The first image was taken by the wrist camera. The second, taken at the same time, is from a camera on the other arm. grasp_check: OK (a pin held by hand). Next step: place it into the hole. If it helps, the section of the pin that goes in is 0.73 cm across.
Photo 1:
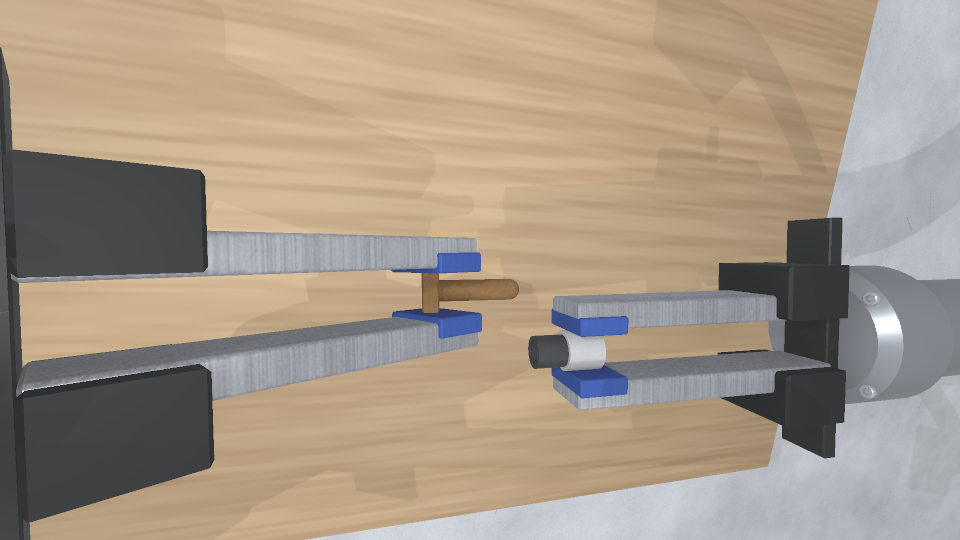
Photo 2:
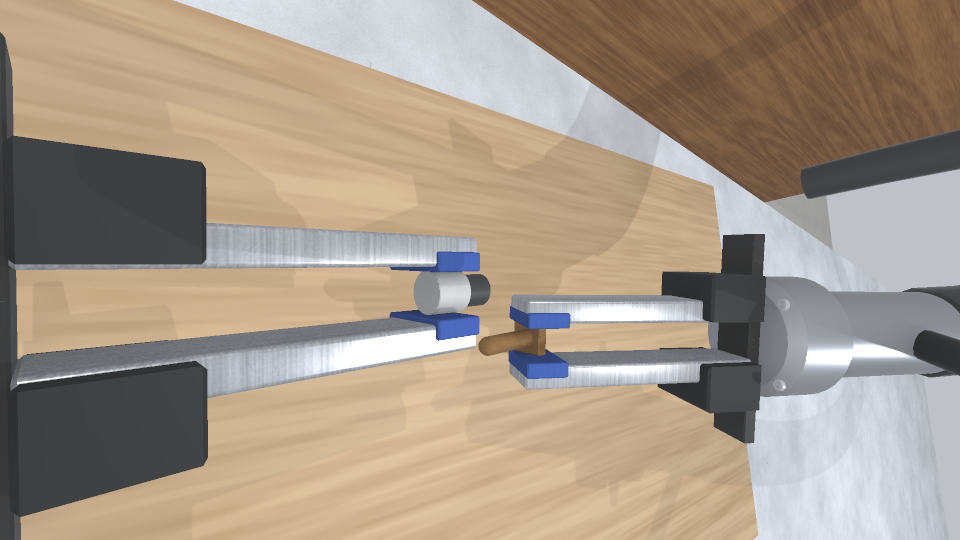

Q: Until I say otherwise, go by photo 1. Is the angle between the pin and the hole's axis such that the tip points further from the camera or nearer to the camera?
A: nearer
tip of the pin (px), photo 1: (518, 288)
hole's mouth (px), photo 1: (533, 352)
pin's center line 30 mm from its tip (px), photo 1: (432, 291)
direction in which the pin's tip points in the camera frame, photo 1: [0.99, -0.02, 0.14]
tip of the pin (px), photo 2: (481, 347)
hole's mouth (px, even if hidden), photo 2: (479, 289)
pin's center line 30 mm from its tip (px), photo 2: (528, 337)
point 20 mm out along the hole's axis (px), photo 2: (515, 287)
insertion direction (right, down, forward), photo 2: [-0.72, 0.01, -0.70]
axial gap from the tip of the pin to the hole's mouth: 4.3 mm
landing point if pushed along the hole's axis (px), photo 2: (473, 349)
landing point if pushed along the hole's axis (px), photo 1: (530, 288)
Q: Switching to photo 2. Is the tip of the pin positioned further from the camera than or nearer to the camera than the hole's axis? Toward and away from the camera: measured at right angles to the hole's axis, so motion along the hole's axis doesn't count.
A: further
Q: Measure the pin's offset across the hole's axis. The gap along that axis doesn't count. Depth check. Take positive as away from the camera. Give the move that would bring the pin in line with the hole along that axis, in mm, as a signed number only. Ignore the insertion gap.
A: -7.1
